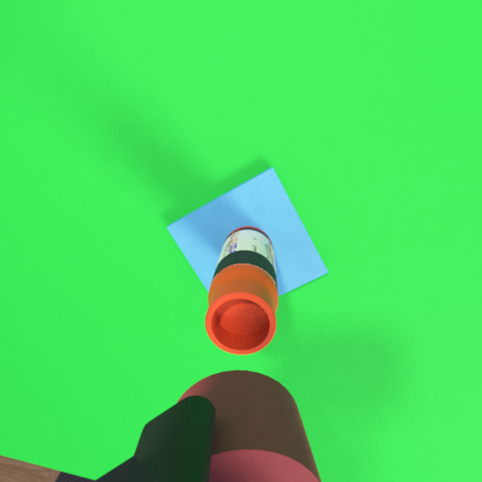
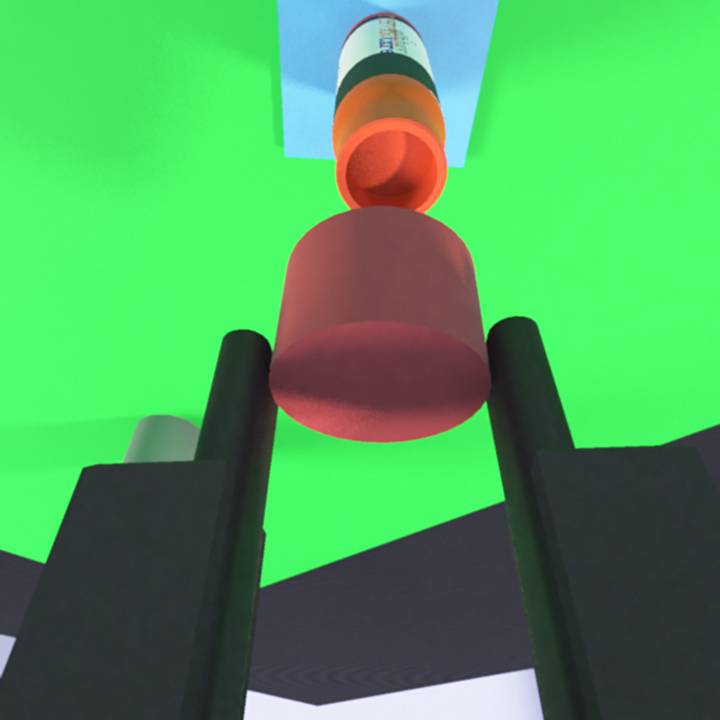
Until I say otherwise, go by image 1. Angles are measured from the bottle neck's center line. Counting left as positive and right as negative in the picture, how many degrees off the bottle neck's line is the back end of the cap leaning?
-6.8°
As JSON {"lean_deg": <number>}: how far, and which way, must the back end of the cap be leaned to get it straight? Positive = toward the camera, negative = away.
{"lean_deg": -3.6}
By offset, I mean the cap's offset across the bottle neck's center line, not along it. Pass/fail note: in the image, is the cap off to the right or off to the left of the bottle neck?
Off to the right
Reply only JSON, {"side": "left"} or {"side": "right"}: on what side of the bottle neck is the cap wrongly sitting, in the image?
{"side": "right"}
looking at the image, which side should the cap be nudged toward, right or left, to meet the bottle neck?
left
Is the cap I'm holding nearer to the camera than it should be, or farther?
It's farther than it should be.
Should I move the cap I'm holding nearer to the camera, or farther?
I should move it nearer.
